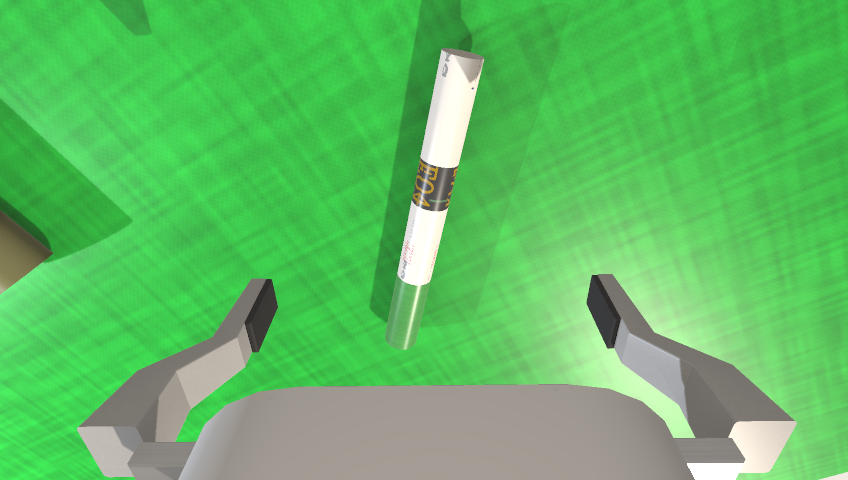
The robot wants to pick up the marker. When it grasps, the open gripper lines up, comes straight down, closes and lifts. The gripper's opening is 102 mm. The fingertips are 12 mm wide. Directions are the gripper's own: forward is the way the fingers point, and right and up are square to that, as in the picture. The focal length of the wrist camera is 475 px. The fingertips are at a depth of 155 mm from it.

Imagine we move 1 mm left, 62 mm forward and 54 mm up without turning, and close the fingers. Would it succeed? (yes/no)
yes
